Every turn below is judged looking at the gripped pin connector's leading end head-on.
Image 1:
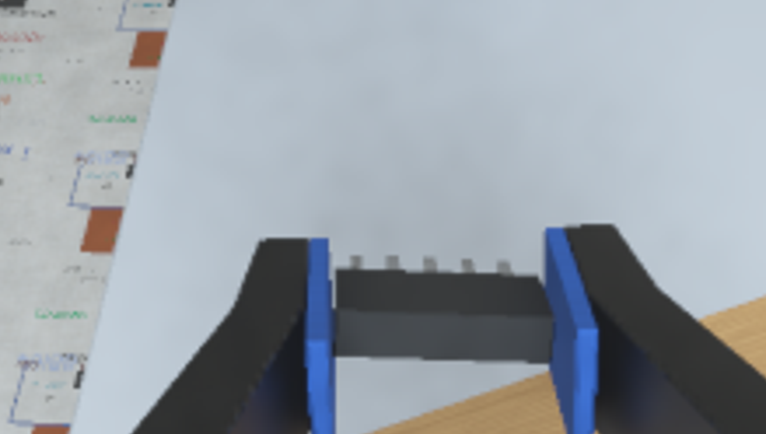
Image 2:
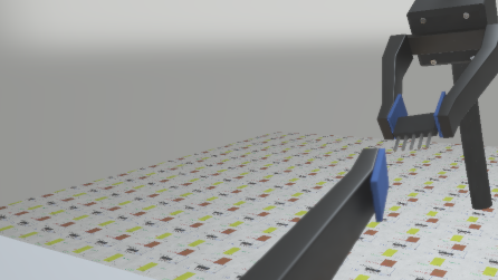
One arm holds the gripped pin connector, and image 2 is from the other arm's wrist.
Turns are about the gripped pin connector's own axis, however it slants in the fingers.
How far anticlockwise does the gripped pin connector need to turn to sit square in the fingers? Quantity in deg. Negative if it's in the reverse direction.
-5
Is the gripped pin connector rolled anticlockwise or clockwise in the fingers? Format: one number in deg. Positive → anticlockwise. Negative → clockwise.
+5
